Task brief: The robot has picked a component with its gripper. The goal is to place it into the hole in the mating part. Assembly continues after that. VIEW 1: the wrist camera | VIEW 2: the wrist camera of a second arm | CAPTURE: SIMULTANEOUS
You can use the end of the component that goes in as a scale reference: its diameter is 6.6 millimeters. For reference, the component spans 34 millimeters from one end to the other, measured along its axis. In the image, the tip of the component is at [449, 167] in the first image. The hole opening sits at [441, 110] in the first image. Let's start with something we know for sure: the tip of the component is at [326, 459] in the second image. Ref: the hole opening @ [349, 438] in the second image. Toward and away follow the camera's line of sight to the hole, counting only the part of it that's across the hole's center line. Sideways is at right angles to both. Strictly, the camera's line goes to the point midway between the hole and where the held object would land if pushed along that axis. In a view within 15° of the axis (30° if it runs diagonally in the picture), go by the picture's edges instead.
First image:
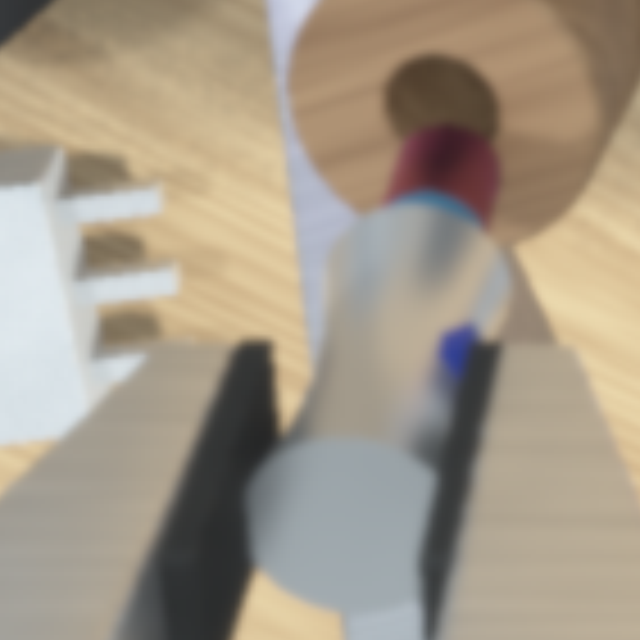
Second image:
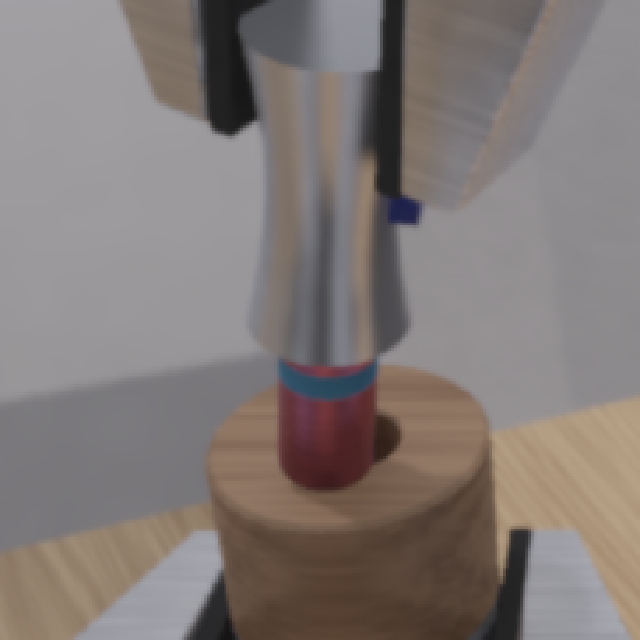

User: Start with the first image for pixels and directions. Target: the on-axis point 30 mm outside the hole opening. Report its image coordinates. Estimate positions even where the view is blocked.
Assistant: [257, 383]
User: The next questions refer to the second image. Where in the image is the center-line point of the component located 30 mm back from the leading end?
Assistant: [333, 88]
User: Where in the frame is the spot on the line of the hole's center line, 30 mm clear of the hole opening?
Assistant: [303, 53]
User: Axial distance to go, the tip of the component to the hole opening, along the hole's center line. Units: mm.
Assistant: 0.7 mm
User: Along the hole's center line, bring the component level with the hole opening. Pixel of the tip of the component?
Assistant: [327, 467]
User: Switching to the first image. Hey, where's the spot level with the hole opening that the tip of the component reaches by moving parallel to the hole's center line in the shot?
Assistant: [452, 162]
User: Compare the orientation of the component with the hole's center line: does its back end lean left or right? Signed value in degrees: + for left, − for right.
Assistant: -9.0
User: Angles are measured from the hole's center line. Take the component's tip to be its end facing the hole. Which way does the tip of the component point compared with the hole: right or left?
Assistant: Left
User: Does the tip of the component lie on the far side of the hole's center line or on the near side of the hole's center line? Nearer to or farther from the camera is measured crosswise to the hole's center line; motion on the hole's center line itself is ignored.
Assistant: Far side
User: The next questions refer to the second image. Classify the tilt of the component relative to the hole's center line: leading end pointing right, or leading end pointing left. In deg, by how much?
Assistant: Left, 6.1°
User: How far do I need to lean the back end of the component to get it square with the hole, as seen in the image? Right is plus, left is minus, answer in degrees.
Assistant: -6.1°
